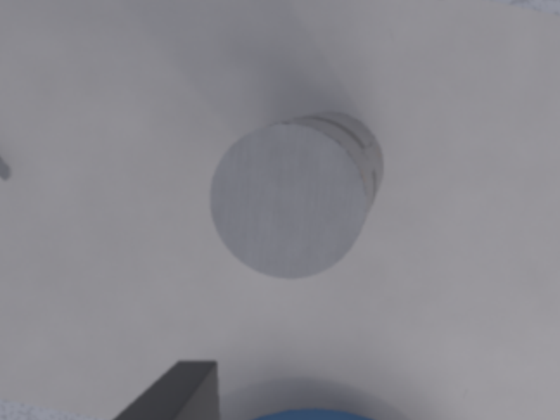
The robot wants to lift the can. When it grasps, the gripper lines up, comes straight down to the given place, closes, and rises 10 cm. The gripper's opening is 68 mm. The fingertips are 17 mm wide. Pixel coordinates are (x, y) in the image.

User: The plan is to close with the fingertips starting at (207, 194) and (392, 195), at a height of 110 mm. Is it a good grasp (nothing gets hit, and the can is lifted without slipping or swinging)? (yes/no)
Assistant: yes
